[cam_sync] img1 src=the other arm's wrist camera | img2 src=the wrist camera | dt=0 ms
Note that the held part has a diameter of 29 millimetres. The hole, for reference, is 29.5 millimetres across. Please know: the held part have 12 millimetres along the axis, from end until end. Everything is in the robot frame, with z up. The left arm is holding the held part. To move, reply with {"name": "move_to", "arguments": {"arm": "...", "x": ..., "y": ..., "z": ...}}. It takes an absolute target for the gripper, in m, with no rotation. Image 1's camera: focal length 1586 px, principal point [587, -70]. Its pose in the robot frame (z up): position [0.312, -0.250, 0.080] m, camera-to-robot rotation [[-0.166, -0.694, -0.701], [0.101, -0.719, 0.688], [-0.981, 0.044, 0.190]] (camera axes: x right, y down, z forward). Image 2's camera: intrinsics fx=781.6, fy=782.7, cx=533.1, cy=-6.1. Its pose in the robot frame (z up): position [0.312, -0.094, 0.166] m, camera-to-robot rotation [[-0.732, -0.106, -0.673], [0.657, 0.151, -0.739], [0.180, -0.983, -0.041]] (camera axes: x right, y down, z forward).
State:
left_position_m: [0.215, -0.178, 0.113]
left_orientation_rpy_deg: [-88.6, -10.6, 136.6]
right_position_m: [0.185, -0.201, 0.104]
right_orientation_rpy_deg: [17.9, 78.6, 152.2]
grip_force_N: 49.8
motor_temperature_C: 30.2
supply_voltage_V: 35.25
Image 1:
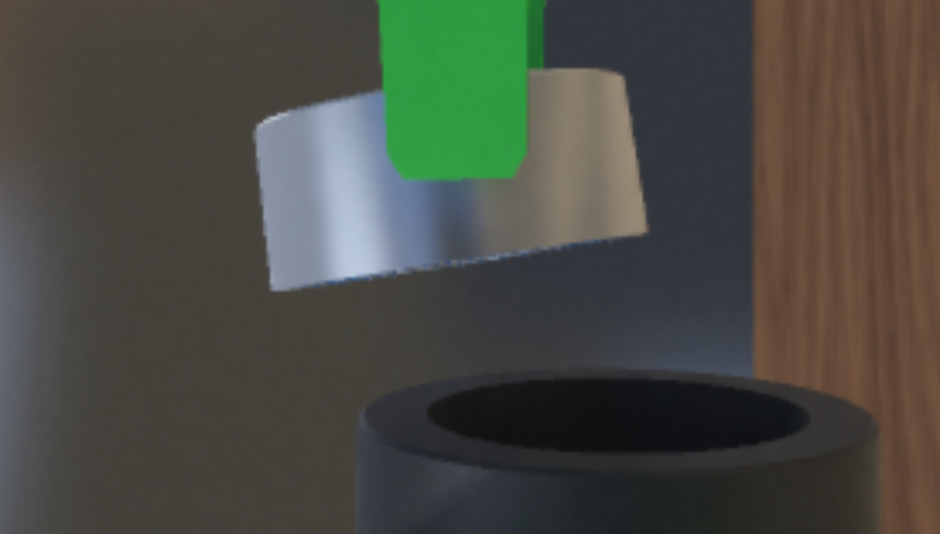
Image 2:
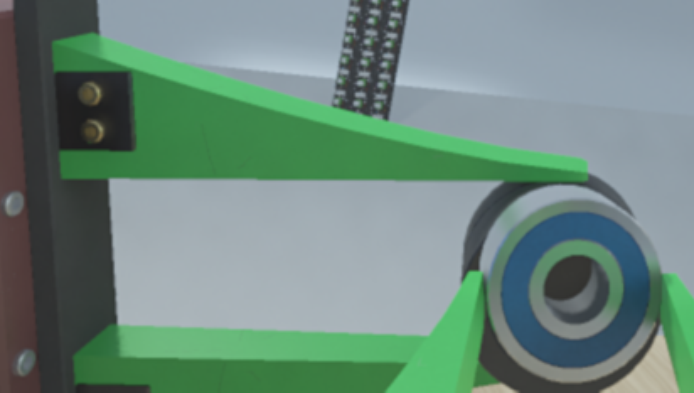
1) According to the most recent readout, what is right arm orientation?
[17.9, 78.6, 152.2]
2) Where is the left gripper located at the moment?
[0.215, -0.178, 0.113]
